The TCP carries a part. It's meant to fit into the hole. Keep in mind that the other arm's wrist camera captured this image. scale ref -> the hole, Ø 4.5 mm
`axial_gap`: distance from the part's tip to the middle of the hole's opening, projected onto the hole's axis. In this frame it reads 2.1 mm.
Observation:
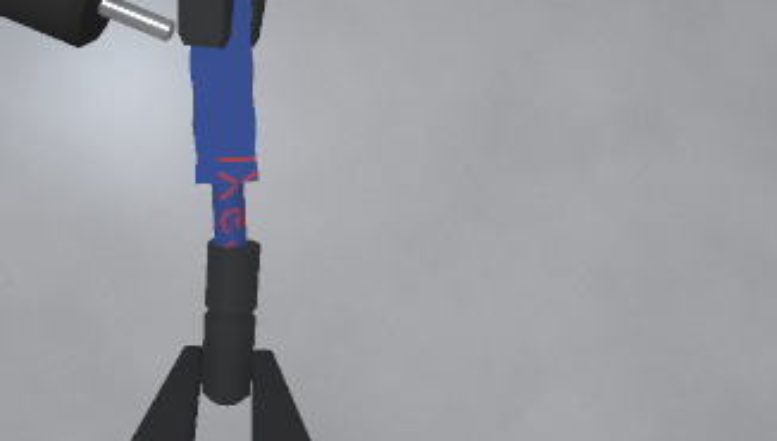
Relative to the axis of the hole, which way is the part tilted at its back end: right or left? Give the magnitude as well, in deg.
left, 6°
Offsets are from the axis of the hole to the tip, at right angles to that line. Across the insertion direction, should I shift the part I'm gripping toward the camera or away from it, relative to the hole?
I should shift it away from the camera.
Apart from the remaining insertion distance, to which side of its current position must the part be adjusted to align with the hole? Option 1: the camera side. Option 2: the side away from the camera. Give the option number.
2
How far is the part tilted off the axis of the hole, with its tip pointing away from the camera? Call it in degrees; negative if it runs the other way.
-3
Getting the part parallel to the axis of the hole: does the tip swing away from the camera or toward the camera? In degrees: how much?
away, 3°
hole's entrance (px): x=234, y=243
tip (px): x=230, y=244
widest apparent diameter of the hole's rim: 31 px
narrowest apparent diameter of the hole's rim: 7 px
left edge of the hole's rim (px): x=218, y=242
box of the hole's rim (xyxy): [218, 239, 249, 247]
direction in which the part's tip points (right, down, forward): [0.05, 0.98, 0.17]
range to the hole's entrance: 12.0 cm
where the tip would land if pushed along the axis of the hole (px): x=229, y=259
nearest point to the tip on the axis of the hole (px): x=235, y=229
